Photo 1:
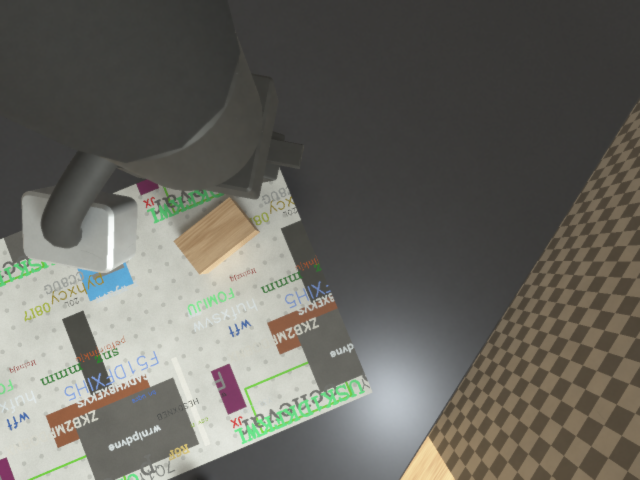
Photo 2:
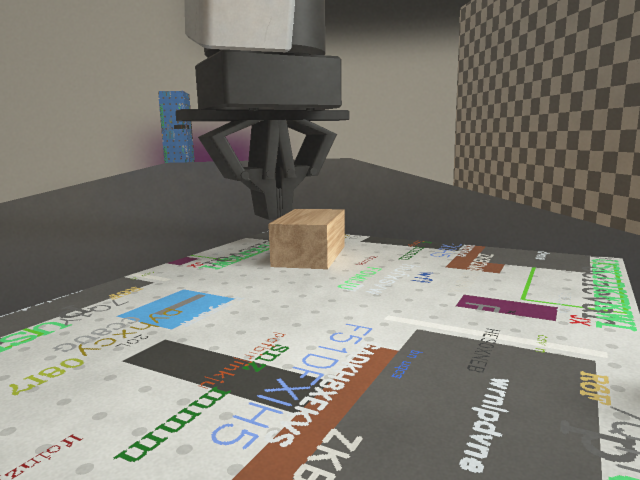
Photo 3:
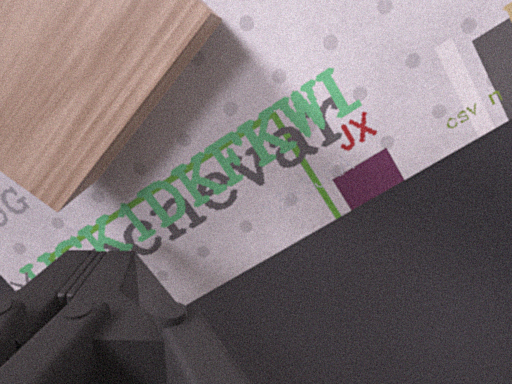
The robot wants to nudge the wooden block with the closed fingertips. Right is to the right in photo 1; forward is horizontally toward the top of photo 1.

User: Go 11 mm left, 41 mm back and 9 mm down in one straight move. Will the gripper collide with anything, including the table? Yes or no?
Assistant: Yes
